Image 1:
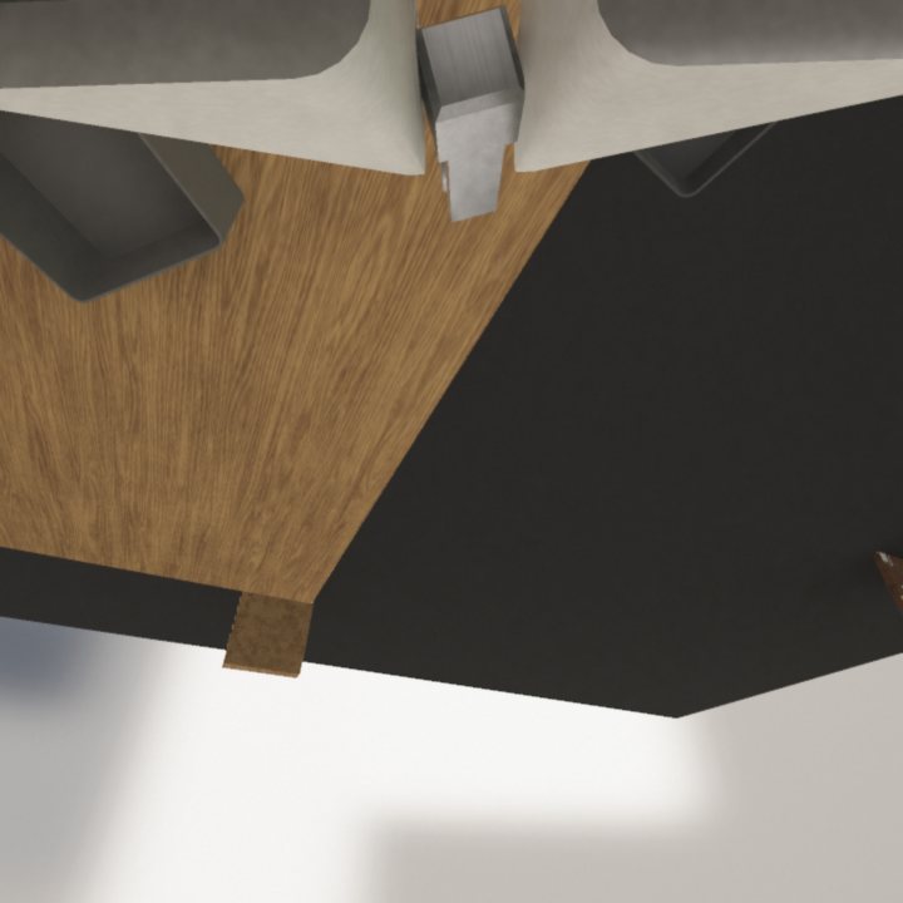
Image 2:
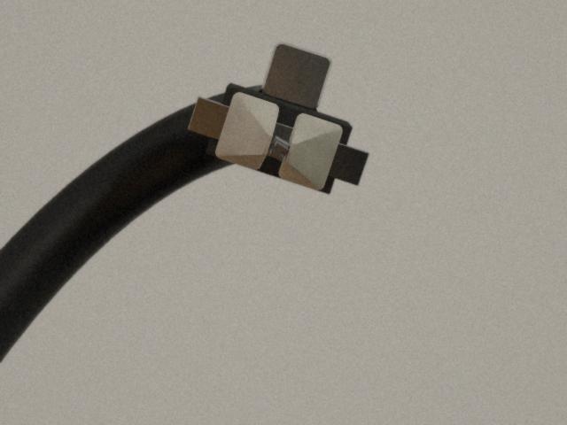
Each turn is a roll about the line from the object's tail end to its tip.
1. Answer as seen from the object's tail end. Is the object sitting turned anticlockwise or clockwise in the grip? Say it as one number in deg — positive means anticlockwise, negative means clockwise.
13.5
